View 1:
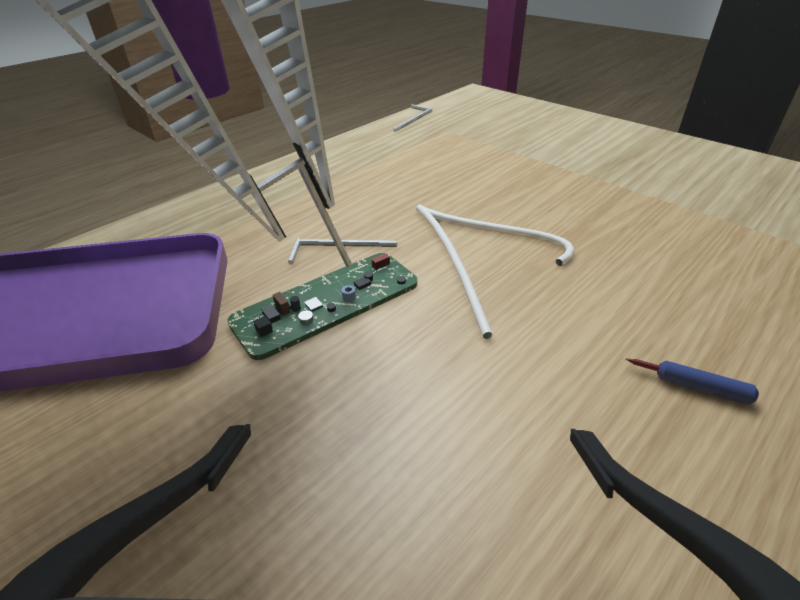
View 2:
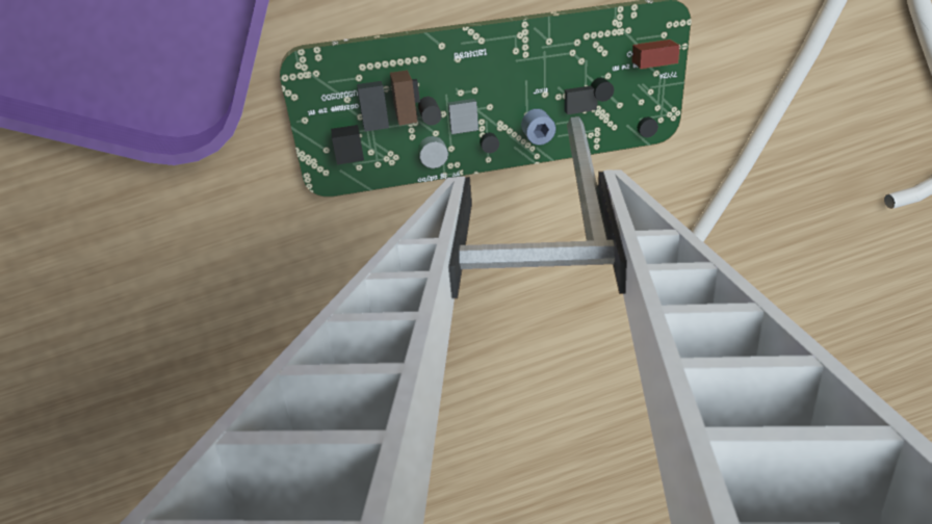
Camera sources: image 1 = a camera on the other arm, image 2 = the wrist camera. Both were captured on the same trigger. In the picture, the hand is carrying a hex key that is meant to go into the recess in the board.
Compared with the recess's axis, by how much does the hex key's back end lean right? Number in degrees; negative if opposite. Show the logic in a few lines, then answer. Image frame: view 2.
Leading end at [574, 123]
50 mm back along its center line: [592, 212]
If it were straight, that would be at [666, 224]
The difference has a component of 71.8 px left
At about 5.19 px/mm, that's 71.8 / 5.19 = 13.8 mm
Its back end leans asin(13.8 / 50) = 16° that way, so its leading end points right
Final answer: -16
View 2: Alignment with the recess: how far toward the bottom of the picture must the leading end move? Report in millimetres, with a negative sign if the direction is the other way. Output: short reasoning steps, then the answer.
Leading end at [574, 123], recess at [541, 130]
Gap along the axis ≈ 11.3 mm
Pushed straight in, it lands at [560, 107]
Its miss has a component of 22.0 px toward the top of the picture
Scale that way ≈ 3.7 px/mm
Offset = 22.0 / 3.7 = 5.9 mm
Final answer: 5.9
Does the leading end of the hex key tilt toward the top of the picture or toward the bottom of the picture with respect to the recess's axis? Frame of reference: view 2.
down
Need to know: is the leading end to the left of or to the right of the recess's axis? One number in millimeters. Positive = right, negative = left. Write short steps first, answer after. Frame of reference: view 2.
Leading end at [574, 123], recess at [541, 130]
Gap along the axis ≈ 11.3 mm
Pushed straight in, it lands at [560, 107]
Its miss has a component of 17.2 px right
Scale that way ≈ 3.73 px/mm
Offset = 17.2 / 3.73 = 4.6 mm
Final answer: 4.6
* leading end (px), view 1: [349, 264]
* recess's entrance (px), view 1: [348, 289]
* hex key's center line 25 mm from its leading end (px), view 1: [331, 229]
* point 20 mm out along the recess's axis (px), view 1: [345, 259]
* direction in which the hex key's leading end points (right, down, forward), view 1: [0.28, 0.68, 0.68]
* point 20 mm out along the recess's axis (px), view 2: [566, 162]
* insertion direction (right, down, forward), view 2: [-0.21, -0.53, 0.82]
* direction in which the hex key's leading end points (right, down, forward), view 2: [0.07, -0.49, 0.87]
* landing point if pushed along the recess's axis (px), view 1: [350, 281]
